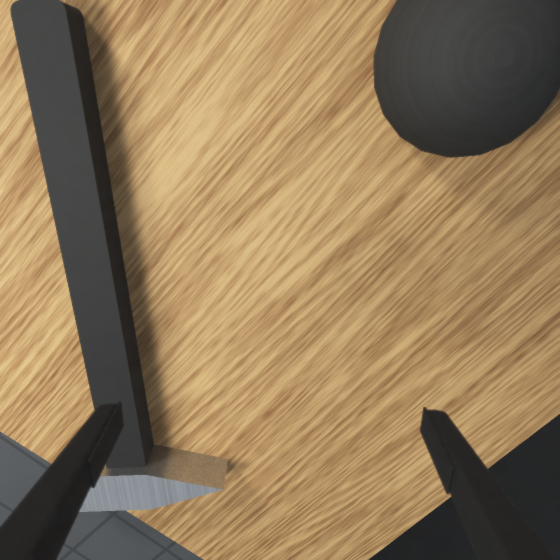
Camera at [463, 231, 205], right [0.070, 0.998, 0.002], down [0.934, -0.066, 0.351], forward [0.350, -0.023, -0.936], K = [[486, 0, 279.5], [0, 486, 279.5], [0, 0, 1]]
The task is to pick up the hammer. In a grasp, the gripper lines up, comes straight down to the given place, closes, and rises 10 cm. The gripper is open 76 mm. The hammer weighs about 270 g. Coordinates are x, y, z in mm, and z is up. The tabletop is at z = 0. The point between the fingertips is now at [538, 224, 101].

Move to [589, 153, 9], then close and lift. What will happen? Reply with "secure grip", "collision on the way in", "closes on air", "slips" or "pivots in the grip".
secure grip

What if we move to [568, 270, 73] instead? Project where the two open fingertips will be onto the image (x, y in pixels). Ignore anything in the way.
[303, 427] and [533, 431]

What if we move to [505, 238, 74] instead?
[179, 252] and [447, 257]

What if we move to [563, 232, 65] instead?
[191, 406] and [413, 410]
